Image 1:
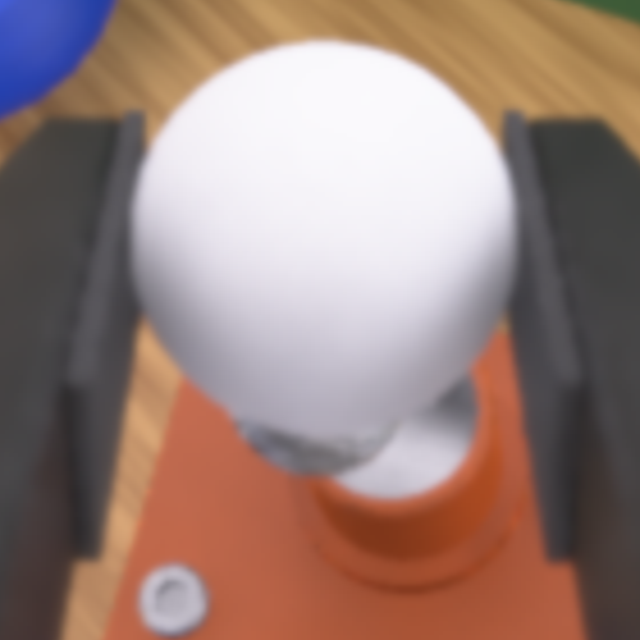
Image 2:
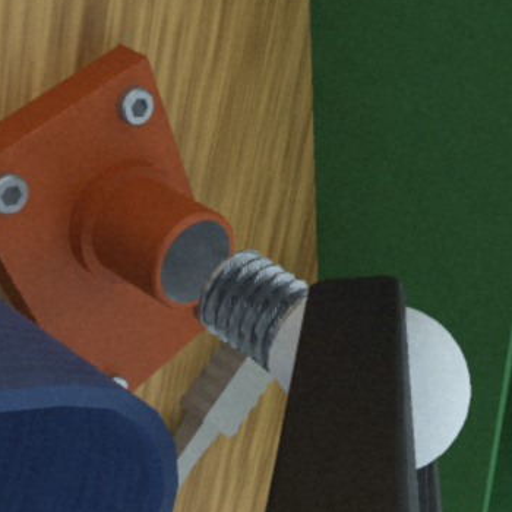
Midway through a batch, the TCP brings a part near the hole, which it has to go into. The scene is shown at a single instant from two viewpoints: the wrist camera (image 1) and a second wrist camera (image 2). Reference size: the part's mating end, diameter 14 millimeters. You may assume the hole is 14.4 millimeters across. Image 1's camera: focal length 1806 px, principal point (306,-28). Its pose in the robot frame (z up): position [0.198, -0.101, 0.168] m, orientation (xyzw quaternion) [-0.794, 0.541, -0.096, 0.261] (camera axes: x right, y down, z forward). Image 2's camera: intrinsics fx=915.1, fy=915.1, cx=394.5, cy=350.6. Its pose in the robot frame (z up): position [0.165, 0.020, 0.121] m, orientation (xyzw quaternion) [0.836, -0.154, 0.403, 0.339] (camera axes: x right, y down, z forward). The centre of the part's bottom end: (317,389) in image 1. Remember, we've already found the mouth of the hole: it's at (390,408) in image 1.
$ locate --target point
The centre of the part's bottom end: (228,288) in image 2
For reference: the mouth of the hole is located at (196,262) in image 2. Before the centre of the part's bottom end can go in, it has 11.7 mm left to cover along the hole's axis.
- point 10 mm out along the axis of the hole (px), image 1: (378,367)
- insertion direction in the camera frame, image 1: [0.13, 0.52, 0.85]
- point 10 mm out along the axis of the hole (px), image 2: (240,287)
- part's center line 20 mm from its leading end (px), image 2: (333,356)
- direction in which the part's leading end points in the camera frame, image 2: [-0.80, -0.50, 0.32]
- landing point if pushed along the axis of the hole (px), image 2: (175,257)
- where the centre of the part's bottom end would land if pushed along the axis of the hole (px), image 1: (335,436)

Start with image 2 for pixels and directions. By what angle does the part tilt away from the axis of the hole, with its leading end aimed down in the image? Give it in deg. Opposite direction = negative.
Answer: -2

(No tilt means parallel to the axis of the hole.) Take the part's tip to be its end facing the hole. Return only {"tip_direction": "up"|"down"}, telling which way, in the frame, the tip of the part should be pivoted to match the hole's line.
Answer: {"tip_direction": "down"}

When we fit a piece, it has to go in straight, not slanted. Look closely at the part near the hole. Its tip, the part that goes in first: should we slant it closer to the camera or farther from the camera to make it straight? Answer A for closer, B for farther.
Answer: B

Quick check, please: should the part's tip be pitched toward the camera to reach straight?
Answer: No

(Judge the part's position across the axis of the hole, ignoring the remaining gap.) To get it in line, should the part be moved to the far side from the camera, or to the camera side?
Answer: To the far side from the camera, 4.8 mm.

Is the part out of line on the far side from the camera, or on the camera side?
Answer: On the camera side, 4.8 mm.
